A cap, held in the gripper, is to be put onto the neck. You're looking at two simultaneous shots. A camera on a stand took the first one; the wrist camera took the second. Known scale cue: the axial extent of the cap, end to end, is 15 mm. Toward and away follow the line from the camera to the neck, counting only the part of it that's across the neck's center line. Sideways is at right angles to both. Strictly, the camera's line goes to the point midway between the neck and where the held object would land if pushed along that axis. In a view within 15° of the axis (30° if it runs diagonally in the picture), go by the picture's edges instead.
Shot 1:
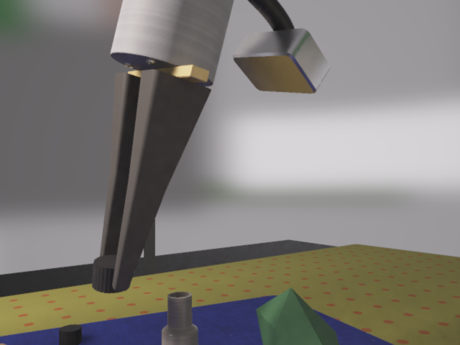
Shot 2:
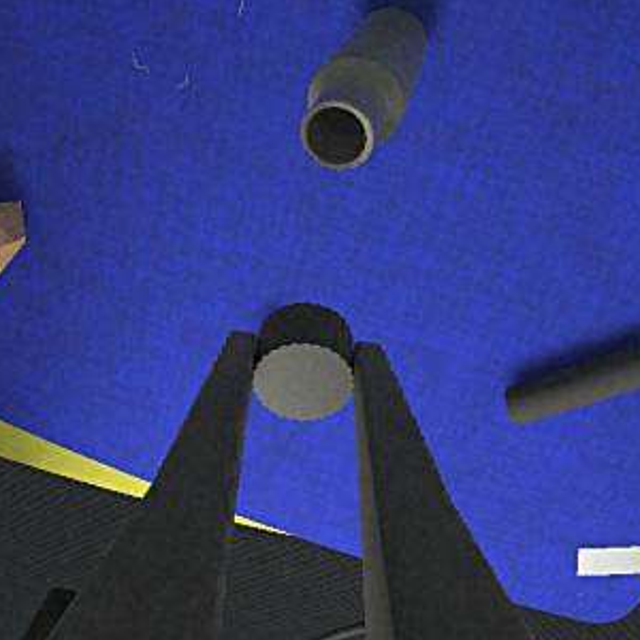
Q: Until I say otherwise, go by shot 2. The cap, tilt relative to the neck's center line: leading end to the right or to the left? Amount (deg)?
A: Left, 11.7°
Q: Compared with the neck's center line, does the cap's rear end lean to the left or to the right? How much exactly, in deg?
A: Right, 11.7°
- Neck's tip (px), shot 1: [179, 294]
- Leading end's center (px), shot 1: [111, 285]
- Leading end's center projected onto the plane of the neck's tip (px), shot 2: [318, 310]
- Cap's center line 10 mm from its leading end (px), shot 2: [304, 369]
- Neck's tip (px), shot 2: [336, 136]
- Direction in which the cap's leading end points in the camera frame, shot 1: [-0.11, 0.98, 0.14]
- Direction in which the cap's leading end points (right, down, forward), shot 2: [0.02, -0.55, 0.84]
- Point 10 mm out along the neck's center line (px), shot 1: [179, 279]
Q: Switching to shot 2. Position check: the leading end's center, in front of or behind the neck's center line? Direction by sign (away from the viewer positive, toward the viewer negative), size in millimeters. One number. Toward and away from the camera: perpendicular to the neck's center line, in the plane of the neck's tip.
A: 43
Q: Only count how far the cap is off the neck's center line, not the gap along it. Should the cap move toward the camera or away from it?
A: toward
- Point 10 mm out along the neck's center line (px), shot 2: [325, 153]
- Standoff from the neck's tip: 13 mm
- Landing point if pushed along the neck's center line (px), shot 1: [111, 307]
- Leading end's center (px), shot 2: [305, 341]
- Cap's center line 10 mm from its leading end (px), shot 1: [112, 269]
